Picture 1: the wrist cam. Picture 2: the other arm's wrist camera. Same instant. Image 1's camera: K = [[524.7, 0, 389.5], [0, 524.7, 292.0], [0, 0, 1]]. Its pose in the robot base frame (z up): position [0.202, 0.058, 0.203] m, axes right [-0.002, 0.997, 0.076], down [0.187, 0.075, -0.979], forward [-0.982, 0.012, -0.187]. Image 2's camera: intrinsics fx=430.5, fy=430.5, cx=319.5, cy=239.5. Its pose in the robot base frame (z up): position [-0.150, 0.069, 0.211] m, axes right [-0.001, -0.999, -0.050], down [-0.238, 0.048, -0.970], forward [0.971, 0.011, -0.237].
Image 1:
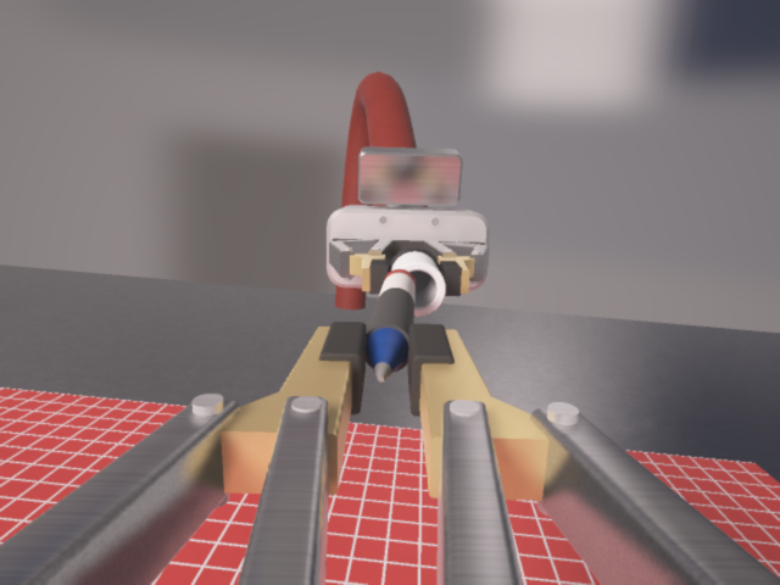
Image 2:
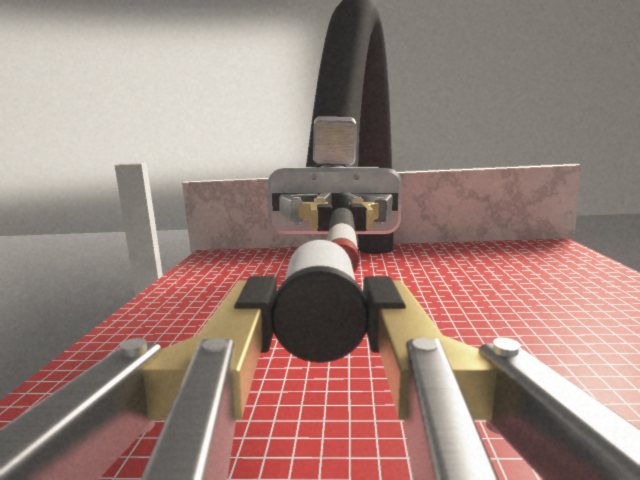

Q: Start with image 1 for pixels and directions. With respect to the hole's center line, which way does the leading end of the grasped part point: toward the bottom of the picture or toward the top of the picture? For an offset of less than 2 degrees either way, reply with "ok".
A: ok
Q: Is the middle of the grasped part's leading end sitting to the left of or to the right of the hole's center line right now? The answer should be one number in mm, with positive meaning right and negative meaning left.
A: -7.5
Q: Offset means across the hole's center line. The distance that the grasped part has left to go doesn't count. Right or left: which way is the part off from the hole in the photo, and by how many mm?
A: Left, 7.5 mm
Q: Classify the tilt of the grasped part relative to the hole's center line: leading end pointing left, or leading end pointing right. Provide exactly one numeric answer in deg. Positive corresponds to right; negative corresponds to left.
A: 3.0
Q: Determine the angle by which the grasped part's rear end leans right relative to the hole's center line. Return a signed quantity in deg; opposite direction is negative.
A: -3.0
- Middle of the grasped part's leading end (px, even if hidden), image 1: (400, 283)
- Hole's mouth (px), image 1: (418, 289)
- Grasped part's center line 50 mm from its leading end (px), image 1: (394, 313)
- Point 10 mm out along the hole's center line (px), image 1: (419, 294)
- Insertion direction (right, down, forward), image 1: [0.00, -0.20, 0.98]
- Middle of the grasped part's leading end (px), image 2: (341, 261)
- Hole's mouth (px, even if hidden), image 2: (319, 270)
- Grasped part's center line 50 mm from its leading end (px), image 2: (341, 232)
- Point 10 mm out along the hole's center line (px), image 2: (319, 262)
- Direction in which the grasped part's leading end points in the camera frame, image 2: [-0.05, 0.22, -0.97]
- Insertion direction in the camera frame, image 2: [0.00, 0.23, -0.97]
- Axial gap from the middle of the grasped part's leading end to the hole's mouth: 1.7 mm
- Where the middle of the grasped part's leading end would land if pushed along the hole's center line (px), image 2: (341, 263)
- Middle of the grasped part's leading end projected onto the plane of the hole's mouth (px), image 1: (399, 282)
